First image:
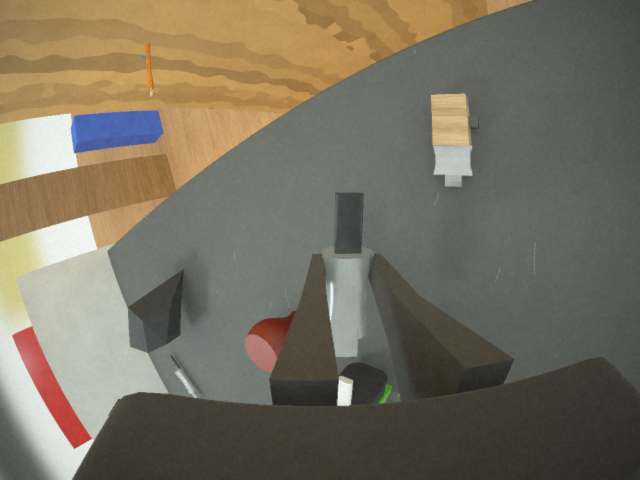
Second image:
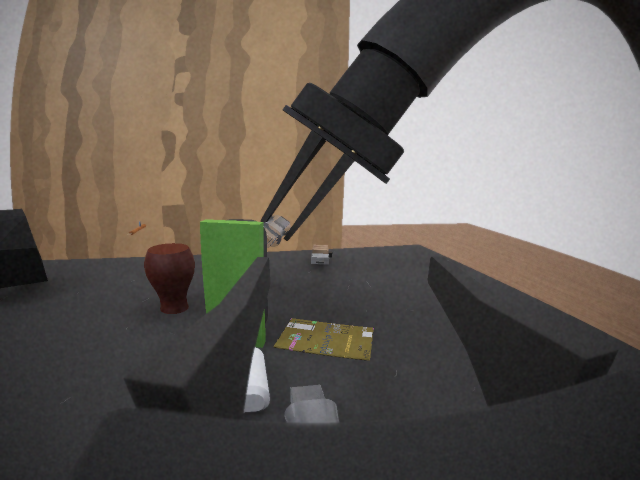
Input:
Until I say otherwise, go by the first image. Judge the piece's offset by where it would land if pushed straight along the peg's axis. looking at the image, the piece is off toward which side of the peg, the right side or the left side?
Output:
the left side
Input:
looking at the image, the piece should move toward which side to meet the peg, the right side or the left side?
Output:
the right side
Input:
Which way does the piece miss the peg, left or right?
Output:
left
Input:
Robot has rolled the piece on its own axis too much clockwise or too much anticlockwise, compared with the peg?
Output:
anticlockwise
